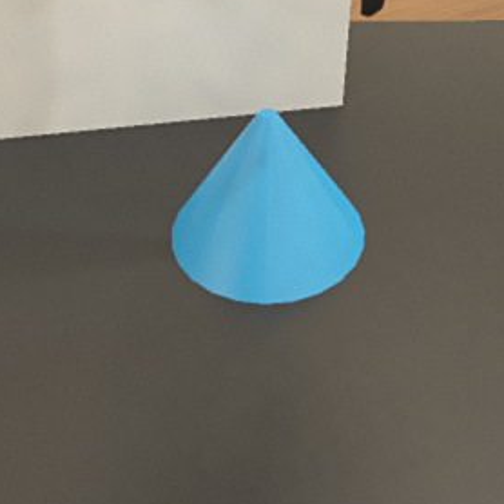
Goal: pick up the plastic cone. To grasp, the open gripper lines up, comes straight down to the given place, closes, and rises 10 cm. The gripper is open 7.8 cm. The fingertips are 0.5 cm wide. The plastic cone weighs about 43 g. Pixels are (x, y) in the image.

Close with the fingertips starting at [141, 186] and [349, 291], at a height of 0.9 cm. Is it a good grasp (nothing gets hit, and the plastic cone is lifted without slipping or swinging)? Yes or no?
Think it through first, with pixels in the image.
Way in: clear.
The fingers overlap it by 1.8 cm from their tips.
They meet a corner or a slope.
That's too steep for friction to hold.
Answer: No
